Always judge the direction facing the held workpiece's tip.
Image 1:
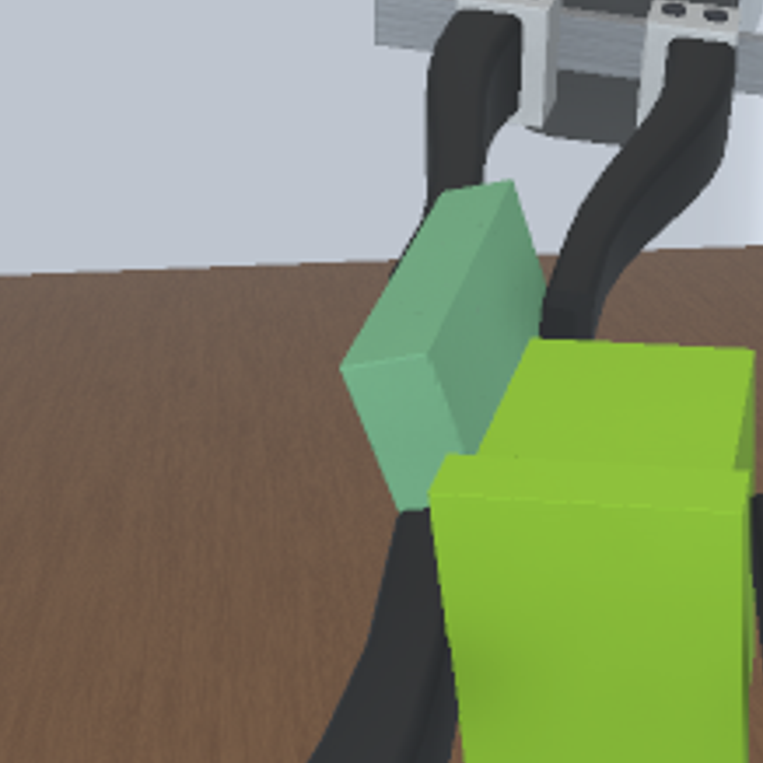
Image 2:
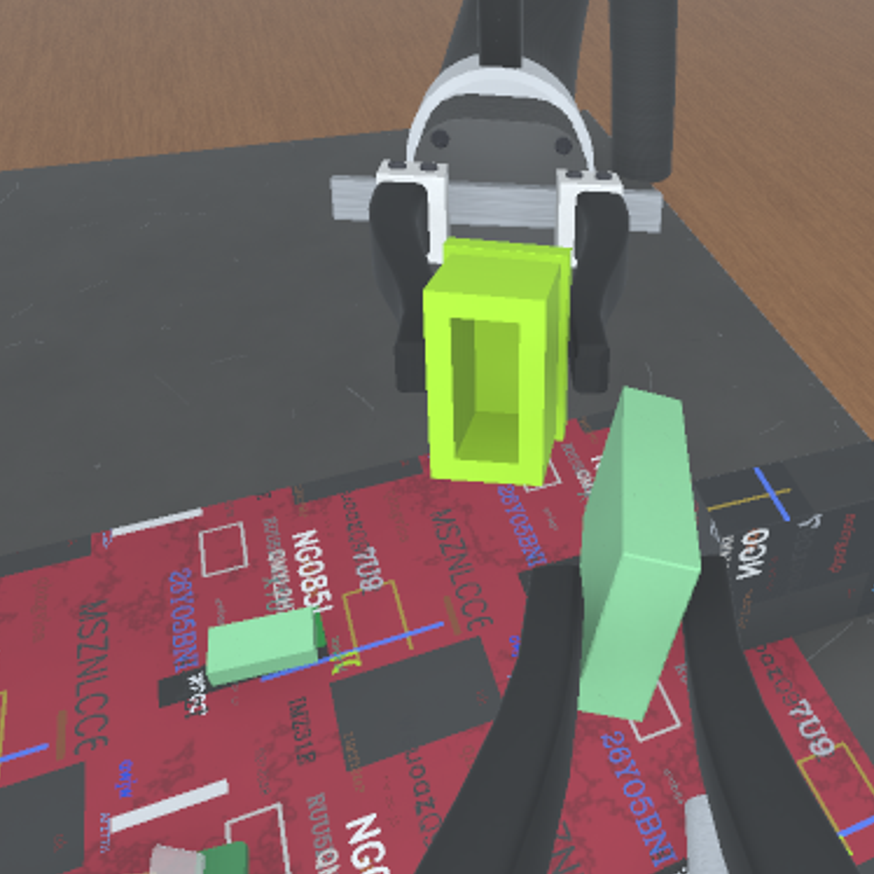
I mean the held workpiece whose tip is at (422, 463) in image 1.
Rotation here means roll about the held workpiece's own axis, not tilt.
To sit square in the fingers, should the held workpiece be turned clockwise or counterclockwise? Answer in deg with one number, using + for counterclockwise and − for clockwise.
-19.3

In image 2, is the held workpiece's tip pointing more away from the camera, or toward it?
Away
